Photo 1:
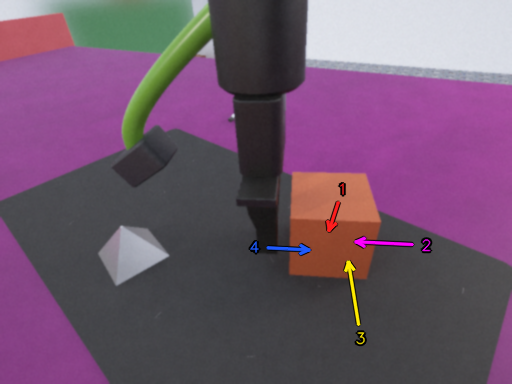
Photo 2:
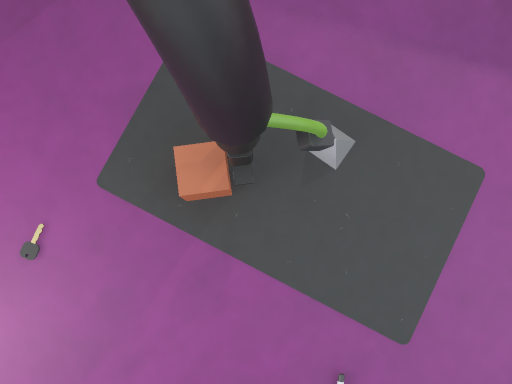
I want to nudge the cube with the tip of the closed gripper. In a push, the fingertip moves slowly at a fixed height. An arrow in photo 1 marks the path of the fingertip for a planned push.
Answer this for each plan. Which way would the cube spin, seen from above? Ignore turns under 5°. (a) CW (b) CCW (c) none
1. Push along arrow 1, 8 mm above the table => c
